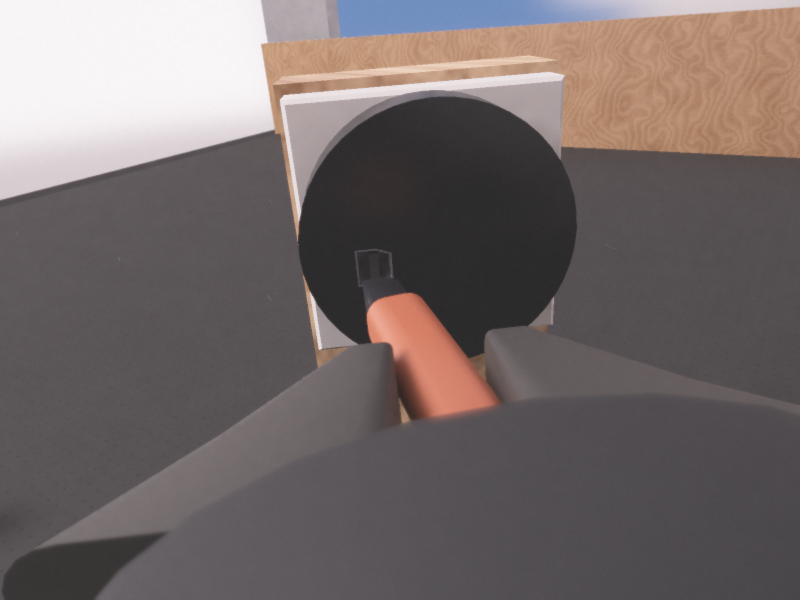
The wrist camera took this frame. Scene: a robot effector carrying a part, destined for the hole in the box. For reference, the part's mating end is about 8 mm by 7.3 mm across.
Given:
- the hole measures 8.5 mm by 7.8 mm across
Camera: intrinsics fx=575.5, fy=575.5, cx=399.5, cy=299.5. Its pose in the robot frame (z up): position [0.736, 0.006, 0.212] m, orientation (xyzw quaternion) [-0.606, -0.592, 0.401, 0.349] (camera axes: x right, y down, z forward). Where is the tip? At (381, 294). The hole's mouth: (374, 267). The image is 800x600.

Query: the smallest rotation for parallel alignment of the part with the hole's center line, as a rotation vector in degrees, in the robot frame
[0, 1, -10]

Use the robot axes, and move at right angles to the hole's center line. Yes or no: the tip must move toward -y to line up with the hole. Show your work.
Move to the right ≈ -0.7 mm, along [-0.11, 0.99, 0.04]
Move away from the viewer ≈ 1.5 mm, along [0.00, 0.04, -1.00]
y: -0.7 × 0.99 + 1.5 × 0.04 = -0.6 mm
Final answer: yes

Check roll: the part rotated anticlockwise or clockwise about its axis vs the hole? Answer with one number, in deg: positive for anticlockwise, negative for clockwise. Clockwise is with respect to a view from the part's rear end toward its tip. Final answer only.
+1

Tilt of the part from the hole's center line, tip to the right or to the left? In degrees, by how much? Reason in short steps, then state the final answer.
Tip at (381, 294)
30 mm back along its center line: (425, 366)
If it were straight, that would be at (393, 374)
The difference has a component of 33.5 px to the right
At about 6.32 px/mm, that's 33.5 / 6.32 = 5.3 mm
Its rear end leans asin(5.3 / 30) = 10° that way, so its tip points to the left
Final answer: left, 10°

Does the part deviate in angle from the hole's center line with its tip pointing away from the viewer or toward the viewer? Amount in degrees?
away, 1°

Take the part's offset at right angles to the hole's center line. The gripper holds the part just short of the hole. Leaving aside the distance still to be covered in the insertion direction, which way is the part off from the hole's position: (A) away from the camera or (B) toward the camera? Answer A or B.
B

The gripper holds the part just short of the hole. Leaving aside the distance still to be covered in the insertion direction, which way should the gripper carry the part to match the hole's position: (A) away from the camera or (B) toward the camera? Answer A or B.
A

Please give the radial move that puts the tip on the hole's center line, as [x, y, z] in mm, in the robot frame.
[0.1, -0.6, -1.5]

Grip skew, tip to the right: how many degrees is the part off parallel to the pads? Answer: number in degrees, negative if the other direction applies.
-12

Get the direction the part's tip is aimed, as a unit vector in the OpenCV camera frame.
[-0.26, -0.39, 0.88]

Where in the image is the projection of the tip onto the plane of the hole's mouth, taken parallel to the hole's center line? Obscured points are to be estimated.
(376, 261)
